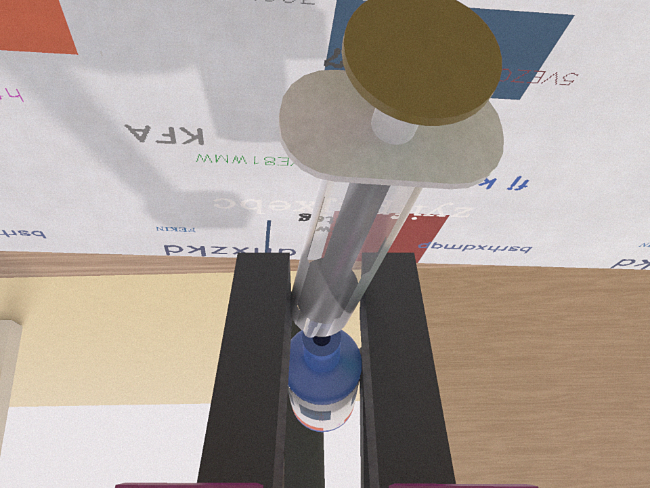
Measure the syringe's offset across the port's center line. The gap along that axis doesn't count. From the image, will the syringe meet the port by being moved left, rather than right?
No
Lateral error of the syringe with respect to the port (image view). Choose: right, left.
Left
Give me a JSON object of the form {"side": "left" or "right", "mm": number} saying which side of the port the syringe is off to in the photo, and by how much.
{"side": "left", "mm": 3.1}
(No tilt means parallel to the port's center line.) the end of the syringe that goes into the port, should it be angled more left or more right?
right
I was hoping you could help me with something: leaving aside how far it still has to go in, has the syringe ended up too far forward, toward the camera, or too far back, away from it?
forward
